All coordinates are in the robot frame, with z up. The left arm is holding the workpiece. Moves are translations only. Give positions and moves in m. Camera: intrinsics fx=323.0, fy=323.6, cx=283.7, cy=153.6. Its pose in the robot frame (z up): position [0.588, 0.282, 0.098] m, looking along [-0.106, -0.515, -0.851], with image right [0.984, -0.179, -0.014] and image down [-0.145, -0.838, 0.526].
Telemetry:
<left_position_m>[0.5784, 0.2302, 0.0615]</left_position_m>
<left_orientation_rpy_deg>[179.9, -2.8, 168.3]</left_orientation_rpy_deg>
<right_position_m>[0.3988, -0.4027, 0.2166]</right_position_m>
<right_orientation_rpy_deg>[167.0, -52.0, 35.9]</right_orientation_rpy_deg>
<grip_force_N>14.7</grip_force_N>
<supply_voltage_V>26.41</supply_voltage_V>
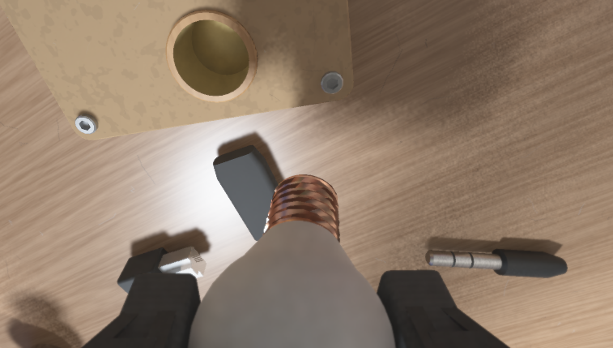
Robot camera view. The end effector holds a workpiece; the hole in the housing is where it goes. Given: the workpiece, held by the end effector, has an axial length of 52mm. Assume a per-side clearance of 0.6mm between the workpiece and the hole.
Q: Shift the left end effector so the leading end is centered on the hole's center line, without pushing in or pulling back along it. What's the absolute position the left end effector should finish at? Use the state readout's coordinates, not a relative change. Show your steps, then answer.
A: Now at [0.5784, 0.2302, 0.0615]
Move by [-0.0169, 0.0353, 0.0000]
x: 0.5784 - 0.0169 = 0.5615
y: 0.2302 + 0.0353 = 0.2655
z: 0.0615 + 0.0000 = 0.0615
So: [0.5615, 0.2655, 0.0615]
